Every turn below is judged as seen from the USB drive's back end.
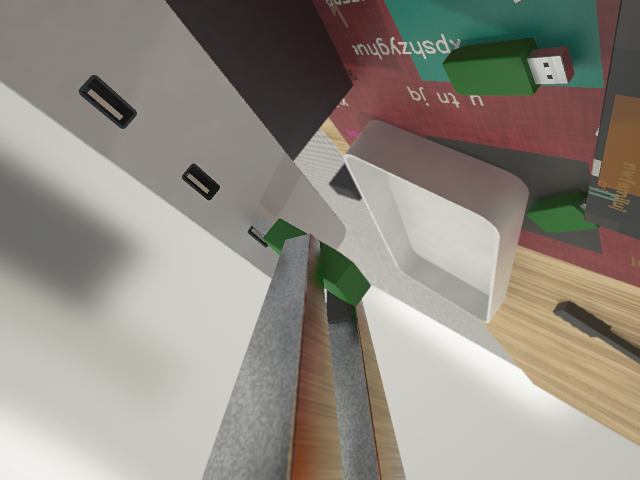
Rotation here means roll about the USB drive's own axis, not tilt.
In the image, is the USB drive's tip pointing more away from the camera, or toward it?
away
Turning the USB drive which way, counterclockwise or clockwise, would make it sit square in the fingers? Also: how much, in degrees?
4 degrees counterclockwise
